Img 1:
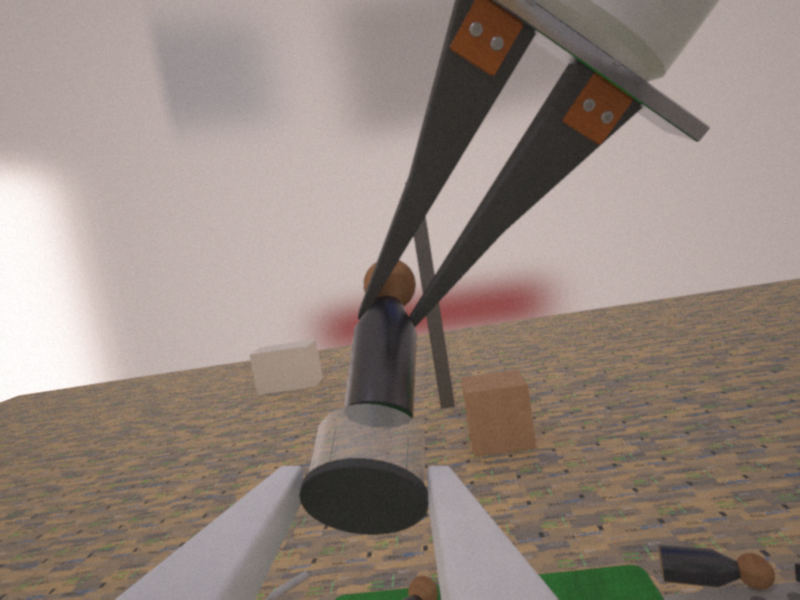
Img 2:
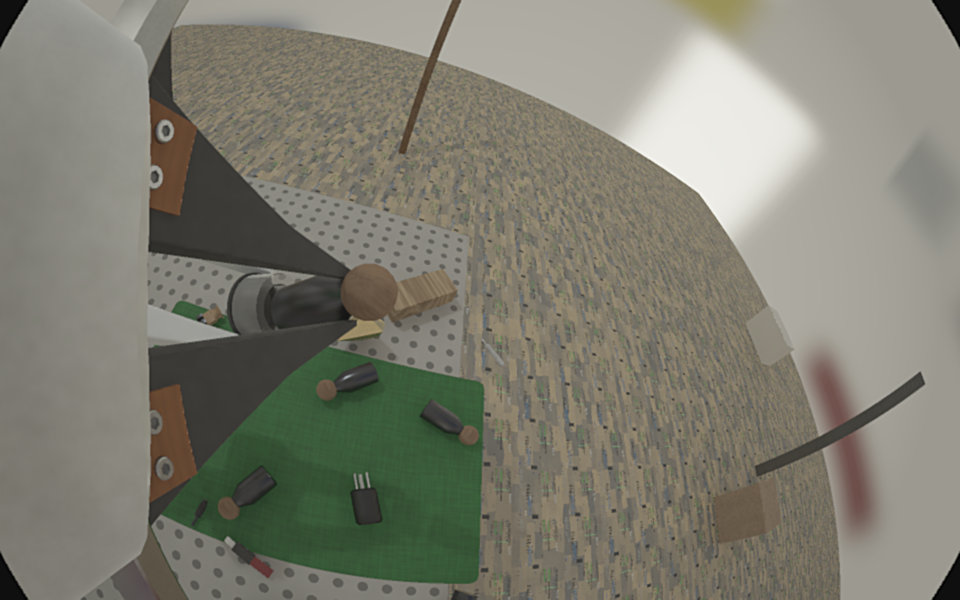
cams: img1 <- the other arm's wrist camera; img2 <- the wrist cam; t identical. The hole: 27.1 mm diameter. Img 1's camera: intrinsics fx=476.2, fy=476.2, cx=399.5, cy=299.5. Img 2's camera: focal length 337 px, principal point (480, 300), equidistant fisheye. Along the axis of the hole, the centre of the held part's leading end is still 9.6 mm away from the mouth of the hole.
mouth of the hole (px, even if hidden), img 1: (371, 438)
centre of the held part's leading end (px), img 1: (378, 415)
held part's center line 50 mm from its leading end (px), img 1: (387, 305)
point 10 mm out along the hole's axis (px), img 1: (373, 416)
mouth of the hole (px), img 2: (280, 308)
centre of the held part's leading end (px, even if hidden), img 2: (291, 310)
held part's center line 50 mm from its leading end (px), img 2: (350, 296)
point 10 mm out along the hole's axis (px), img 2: (293, 308)
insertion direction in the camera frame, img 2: [-0.98, 0.01, 0.18]
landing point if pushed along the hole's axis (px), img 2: (278, 310)
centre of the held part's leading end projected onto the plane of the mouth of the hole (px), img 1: (376, 437)
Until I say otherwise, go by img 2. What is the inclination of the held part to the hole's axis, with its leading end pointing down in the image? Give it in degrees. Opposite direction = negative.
7
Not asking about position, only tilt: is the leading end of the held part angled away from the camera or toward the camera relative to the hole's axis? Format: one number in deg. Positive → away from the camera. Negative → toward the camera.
16
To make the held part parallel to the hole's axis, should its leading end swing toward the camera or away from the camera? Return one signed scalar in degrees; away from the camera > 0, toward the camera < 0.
-16
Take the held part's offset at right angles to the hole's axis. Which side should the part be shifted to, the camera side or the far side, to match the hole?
The far side, 1.8 mm.
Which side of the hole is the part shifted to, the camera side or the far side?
The camera side, 1.8 mm.
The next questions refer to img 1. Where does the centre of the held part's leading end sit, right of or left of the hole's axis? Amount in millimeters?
right, 1.7 mm
